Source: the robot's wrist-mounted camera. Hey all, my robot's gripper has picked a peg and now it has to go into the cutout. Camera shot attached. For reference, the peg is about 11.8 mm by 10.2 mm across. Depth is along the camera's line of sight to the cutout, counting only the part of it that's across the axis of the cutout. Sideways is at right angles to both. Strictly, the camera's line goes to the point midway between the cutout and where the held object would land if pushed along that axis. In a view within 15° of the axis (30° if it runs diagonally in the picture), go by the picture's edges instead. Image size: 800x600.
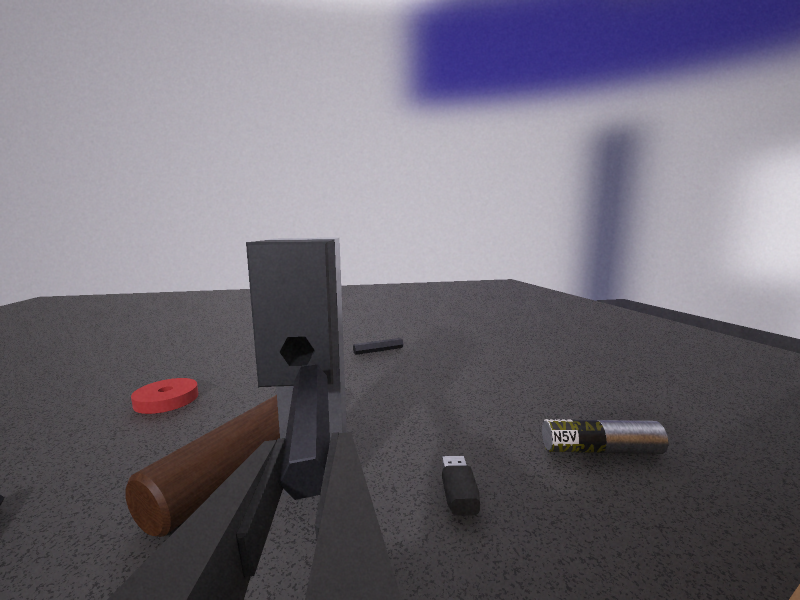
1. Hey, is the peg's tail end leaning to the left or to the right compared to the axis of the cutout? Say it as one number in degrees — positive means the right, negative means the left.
7
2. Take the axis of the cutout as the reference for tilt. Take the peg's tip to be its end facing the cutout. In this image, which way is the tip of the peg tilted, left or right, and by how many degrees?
Left, 7 degrees
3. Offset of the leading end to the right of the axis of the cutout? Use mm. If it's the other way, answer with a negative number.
8.9
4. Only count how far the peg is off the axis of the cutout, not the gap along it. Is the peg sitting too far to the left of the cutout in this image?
No
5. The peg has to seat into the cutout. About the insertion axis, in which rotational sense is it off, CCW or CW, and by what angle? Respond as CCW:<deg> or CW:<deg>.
CCW:4
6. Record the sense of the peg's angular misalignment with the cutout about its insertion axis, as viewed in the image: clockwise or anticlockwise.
anticlockwise
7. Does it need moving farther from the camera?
No.
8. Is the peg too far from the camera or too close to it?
Too far from the camera, by 3.7 mm.
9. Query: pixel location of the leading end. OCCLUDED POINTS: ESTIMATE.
(310, 378)
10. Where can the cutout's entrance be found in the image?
(297, 351)
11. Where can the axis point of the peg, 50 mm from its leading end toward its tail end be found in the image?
(306, 465)
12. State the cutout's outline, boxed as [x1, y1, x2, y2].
[280, 336, 314, 366]
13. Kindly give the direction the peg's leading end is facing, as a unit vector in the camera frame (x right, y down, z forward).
[-0.21, -0.22, 0.95]
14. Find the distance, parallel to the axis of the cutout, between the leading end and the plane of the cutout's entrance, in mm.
9.1 mm
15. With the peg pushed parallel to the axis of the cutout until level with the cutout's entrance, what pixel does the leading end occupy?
(314, 368)
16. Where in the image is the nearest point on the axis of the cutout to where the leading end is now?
(292, 359)
